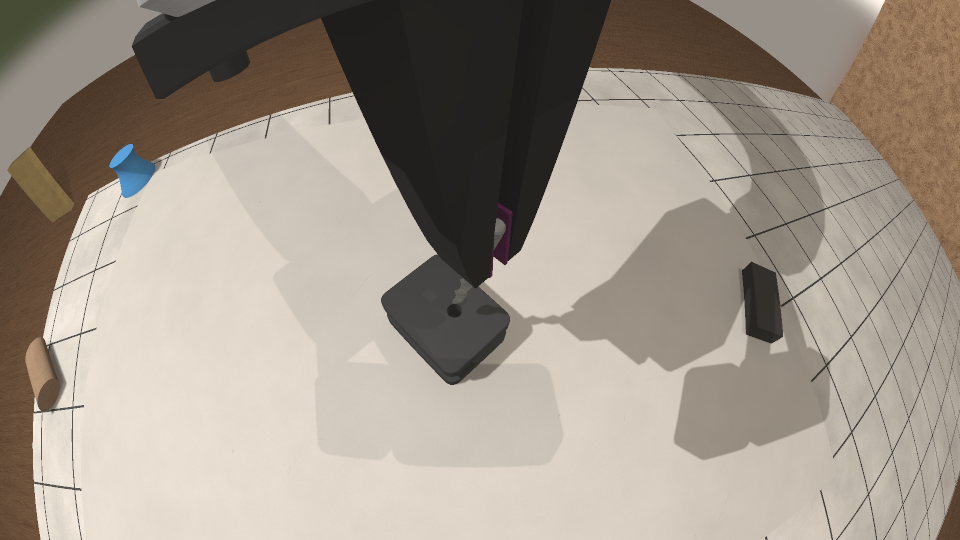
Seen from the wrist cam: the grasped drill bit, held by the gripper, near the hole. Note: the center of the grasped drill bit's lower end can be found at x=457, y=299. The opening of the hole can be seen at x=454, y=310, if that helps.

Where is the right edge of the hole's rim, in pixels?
x=462, y=310

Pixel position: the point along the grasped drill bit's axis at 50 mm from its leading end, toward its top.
x=486, y=245

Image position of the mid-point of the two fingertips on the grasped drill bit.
x=481, y=257

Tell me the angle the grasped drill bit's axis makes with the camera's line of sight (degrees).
19.3 deg

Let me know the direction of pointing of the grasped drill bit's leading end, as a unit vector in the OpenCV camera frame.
[-0.22, 0.37, 0.90]

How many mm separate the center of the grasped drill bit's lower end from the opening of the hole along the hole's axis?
15.0 mm

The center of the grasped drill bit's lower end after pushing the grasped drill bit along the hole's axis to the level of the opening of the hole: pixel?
x=457, y=315

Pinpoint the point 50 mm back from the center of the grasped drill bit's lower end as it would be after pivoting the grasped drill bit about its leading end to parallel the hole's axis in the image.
x=456, y=219

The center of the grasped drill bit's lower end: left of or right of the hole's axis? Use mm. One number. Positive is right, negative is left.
1.2

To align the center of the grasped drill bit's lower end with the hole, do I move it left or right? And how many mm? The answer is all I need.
left, 1.2 mm

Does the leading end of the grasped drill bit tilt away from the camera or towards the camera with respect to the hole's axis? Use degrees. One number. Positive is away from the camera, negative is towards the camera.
9.6

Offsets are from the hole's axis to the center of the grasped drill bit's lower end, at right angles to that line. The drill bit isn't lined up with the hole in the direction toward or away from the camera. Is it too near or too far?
Too near

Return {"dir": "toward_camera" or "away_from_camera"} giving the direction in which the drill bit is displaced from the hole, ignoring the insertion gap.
{"dir": "toward_camera"}

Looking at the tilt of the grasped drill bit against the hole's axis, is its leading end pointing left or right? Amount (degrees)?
left, 9.2 deg
